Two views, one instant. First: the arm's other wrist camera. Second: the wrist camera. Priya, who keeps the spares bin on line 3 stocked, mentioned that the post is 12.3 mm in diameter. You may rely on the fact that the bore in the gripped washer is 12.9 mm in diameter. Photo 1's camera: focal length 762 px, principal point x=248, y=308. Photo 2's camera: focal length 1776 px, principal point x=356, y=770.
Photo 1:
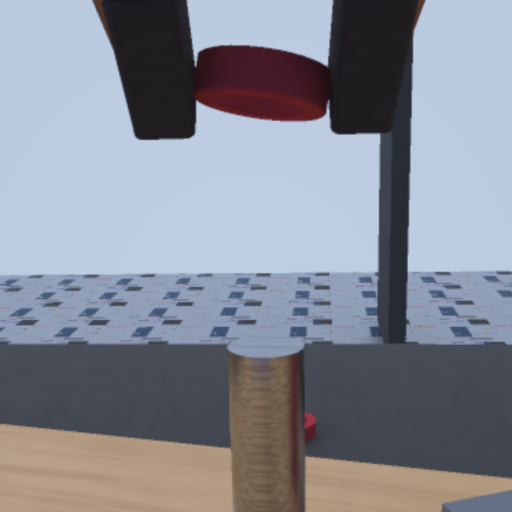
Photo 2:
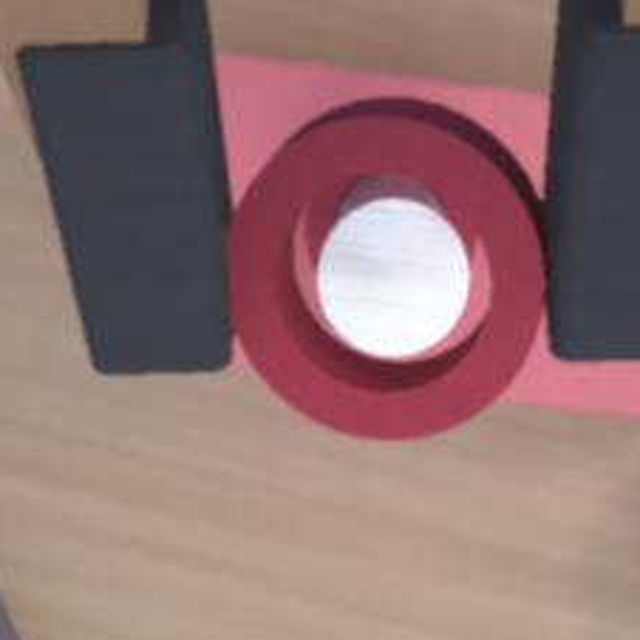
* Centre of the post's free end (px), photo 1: x=265, y=345
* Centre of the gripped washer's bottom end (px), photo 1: x=259, y=106
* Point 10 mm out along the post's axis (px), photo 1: x=264, y=284
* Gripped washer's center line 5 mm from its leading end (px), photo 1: x=263, y=71
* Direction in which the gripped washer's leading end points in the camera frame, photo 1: [-0.14, 0.99, 0.06]
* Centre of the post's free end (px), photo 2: x=393, y=278
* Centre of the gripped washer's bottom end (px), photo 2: x=396, y=258
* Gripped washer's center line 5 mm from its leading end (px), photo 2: x=383, y=283
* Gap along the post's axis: 36.8 mm
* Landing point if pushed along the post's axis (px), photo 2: x=393, y=219
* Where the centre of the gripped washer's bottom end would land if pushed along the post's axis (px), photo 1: x=264, y=354
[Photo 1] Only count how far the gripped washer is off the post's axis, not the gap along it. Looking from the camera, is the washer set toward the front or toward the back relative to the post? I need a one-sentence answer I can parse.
It is set toward the front.
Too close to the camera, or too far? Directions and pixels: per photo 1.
Too close.
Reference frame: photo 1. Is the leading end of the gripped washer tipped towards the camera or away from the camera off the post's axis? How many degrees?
Towards, 11°
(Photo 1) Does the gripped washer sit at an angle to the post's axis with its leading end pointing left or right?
Left
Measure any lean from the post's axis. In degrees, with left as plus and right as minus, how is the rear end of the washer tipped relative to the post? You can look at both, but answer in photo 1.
-9°
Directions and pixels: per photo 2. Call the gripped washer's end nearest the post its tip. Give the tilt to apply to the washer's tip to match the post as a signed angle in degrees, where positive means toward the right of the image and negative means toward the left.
-9°
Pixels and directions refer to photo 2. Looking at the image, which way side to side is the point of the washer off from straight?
Right
